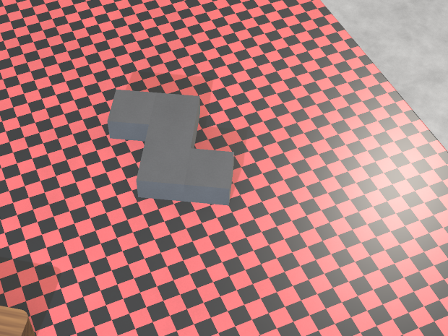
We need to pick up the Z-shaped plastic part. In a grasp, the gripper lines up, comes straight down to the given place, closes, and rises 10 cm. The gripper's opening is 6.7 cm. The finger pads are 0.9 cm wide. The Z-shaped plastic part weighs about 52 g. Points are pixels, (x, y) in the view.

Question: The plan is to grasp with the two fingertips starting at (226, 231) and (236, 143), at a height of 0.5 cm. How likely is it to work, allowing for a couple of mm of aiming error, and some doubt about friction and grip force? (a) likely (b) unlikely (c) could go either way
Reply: a
